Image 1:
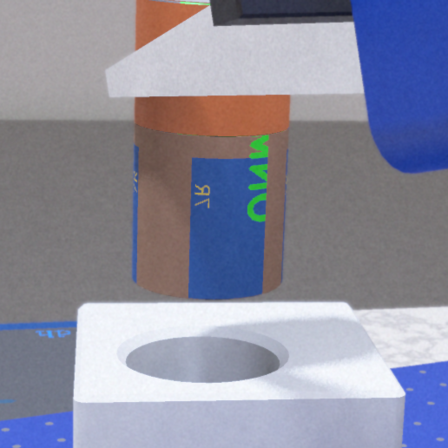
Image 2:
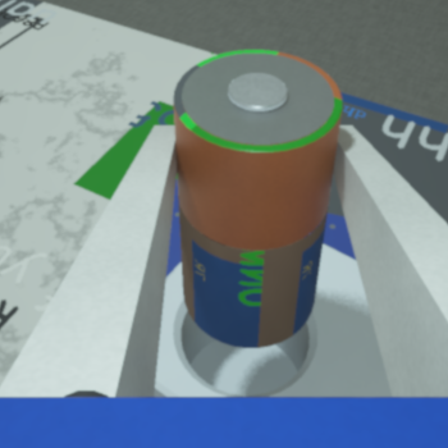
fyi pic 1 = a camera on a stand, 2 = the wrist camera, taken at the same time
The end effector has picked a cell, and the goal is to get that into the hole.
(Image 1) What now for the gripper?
It's lined up and straight, so guide it straight in.
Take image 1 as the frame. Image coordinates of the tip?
(207, 279)
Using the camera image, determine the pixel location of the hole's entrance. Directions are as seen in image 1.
(203, 352)
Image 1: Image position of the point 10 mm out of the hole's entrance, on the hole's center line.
(204, 309)
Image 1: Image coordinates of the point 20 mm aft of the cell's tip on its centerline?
(210, 190)
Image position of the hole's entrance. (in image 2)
(245, 328)
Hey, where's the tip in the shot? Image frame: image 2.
(248, 288)
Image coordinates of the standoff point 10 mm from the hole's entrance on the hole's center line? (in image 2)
(246, 305)
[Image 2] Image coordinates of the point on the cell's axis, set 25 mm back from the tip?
(251, 220)
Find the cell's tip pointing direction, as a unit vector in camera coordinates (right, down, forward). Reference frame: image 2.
[0.00, 0.81, 0.58]
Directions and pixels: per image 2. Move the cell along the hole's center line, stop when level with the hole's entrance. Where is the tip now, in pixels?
(247, 328)
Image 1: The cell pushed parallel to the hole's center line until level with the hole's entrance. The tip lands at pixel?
(205, 352)
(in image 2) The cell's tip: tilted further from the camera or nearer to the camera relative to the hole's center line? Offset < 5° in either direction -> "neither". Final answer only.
neither
